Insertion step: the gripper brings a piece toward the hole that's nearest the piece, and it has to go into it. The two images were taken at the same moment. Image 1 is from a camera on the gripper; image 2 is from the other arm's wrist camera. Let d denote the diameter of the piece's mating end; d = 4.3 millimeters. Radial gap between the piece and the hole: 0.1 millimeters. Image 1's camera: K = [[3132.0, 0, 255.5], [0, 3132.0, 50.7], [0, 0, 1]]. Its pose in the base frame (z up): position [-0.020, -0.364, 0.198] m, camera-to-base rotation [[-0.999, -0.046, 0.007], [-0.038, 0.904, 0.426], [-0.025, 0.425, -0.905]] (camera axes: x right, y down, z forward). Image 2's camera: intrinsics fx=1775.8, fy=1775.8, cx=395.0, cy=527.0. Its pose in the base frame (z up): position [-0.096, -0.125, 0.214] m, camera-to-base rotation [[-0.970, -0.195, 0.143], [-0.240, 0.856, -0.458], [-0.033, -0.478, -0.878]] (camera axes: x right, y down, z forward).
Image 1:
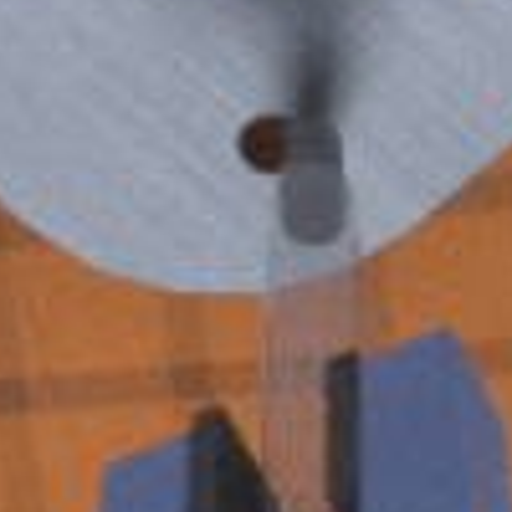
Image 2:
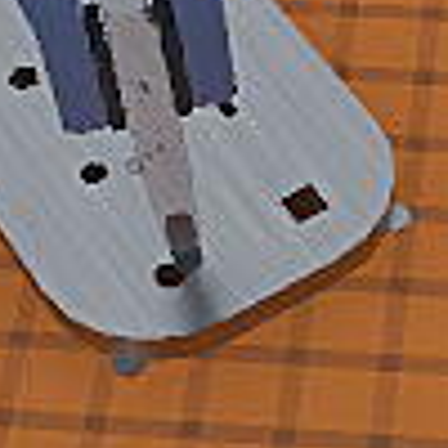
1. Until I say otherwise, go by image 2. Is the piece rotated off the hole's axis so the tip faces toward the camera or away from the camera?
away

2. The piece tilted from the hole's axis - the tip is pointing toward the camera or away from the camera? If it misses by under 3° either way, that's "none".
away

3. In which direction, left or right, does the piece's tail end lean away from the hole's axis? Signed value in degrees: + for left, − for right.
+1

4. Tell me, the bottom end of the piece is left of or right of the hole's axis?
right

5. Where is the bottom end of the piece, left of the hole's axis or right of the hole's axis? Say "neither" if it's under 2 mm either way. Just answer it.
right
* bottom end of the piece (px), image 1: (311, 144)
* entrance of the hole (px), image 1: (271, 145)
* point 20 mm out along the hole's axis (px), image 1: (264, 289)
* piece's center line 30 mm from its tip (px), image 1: (317, 408)
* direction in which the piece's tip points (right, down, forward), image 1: [0.00, -0.50, 0.87]
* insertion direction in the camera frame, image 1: [0.03, -0.43, 0.90]
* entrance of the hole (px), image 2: (169, 275)
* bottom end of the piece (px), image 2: (188, 260)
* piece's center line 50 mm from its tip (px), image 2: (131, 32)
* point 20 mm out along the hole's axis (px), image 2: (148, 186)
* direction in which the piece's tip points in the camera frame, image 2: [0.03, 0.40, 0.91]
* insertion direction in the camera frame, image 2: [0.03, 0.48, 0.88]
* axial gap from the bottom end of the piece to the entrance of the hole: 2.4 mm
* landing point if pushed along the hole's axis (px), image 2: (190, 270)
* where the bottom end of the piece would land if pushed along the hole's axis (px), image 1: (311, 128)

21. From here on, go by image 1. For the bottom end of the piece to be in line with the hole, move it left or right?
left

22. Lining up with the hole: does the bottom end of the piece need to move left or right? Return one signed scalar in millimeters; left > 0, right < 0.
+2.8
